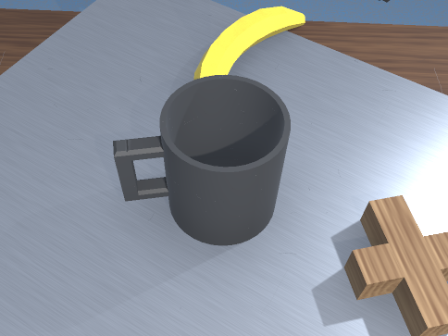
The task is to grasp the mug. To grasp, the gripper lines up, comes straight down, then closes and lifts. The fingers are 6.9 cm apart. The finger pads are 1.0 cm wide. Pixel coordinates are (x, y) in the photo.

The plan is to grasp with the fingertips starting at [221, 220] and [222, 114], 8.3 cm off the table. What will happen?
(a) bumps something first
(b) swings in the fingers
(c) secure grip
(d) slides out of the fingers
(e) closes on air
e
